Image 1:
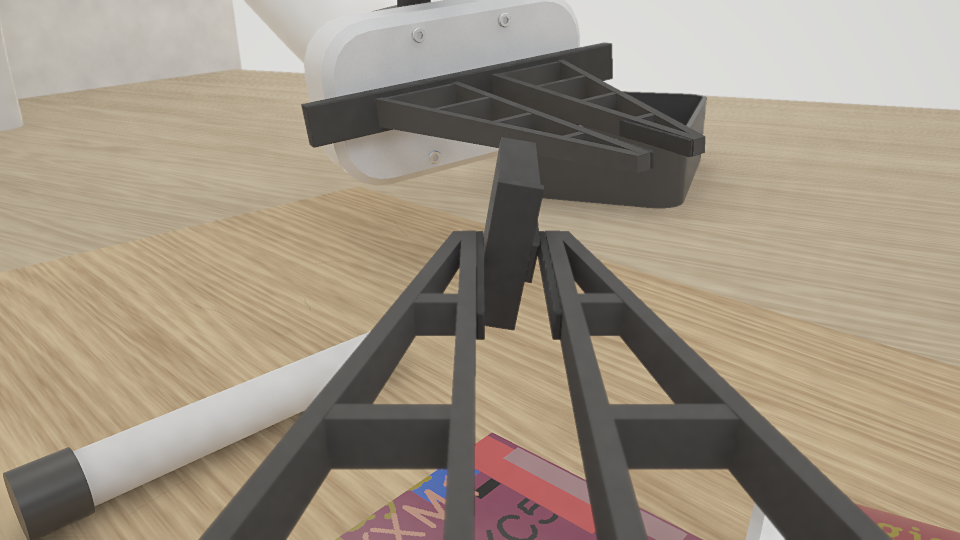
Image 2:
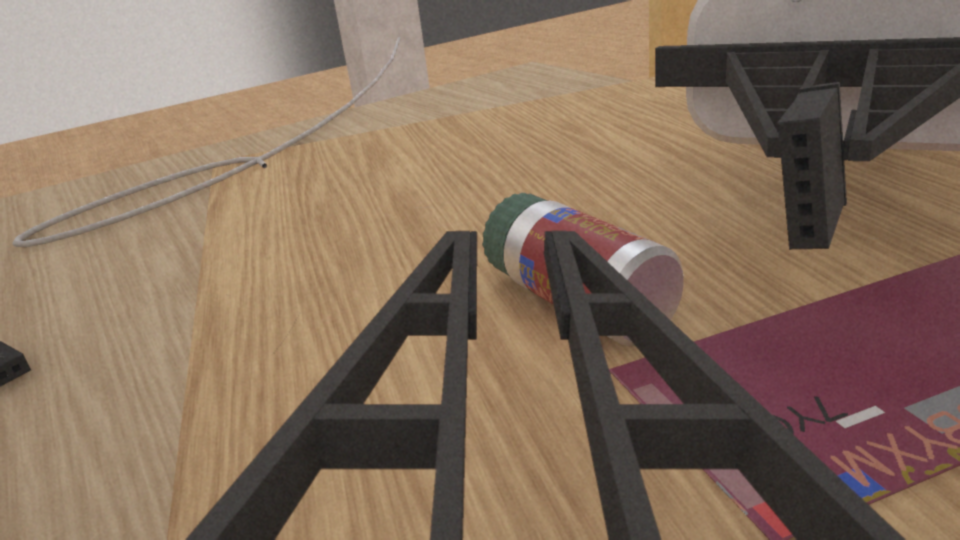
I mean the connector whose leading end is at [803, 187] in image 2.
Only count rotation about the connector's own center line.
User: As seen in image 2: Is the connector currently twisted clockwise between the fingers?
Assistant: no

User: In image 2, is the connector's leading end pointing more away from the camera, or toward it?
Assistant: toward

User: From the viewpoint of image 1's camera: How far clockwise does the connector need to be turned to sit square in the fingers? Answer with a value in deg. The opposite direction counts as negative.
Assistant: -9

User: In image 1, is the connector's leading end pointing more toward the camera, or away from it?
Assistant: away
